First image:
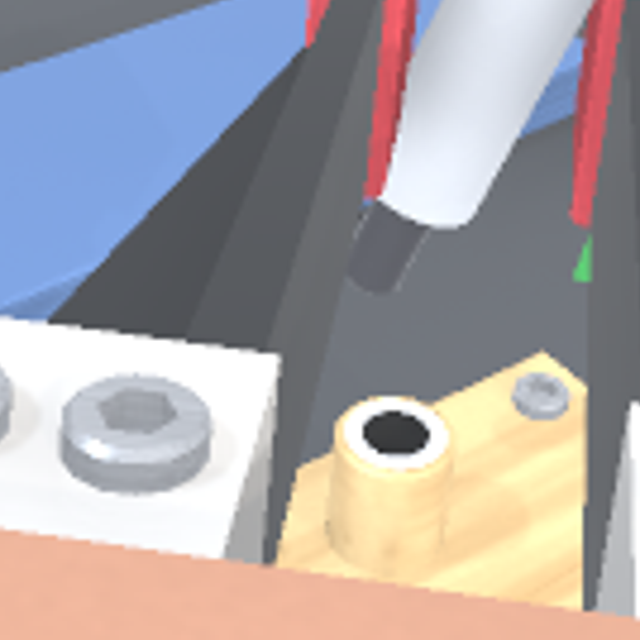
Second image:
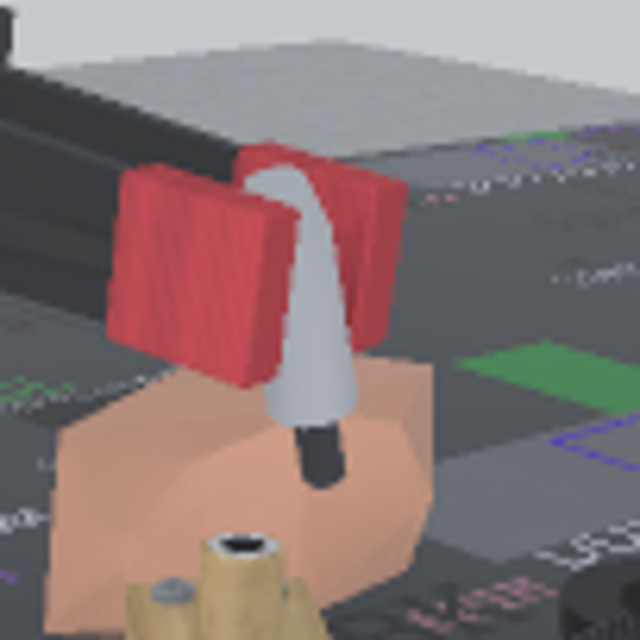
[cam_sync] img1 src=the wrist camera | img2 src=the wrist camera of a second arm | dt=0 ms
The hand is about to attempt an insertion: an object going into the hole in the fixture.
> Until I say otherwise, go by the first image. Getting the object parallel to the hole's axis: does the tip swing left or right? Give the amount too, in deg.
Right, 19°
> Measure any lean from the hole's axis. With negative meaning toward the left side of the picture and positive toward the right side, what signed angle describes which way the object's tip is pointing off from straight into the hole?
-19°
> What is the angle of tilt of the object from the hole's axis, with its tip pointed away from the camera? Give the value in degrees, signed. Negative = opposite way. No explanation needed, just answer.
0
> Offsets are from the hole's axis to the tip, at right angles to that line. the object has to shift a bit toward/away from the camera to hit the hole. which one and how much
toward, 8.9 mm
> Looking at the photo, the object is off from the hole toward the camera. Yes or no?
No
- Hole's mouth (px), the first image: [395, 433]
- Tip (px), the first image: [366, 279]
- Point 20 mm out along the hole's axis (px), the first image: [417, 242]
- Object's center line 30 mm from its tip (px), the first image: [514, 5]
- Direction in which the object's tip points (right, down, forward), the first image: [-0.41, 0.80, 0.44]
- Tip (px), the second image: [325, 479]
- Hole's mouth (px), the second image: [243, 545]
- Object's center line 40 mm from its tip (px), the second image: [275, 184]
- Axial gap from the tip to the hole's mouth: 9.3 mm
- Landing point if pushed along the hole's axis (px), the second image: [322, 552]
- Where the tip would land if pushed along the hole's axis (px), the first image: [358, 362]
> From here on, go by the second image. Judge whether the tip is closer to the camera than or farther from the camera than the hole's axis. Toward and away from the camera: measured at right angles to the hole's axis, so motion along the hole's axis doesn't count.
Closer
